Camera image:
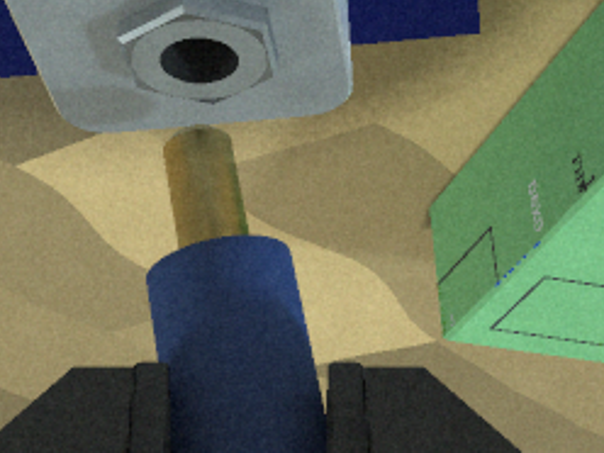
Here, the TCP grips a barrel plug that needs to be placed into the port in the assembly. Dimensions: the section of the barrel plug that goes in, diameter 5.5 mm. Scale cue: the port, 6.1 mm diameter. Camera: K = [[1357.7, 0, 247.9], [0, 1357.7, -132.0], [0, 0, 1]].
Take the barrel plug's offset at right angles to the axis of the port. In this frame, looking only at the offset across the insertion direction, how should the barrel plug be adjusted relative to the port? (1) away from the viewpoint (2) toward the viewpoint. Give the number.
2

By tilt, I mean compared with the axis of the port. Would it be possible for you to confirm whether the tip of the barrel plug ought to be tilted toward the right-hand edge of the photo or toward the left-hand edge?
It ought to be tilted toward the right-hand edge.

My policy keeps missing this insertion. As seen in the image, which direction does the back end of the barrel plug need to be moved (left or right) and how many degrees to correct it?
Left, 11 degrees

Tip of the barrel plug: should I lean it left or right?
Right.

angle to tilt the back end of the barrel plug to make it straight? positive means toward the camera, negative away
+4°

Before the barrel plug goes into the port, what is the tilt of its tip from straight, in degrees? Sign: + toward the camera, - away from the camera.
+4°
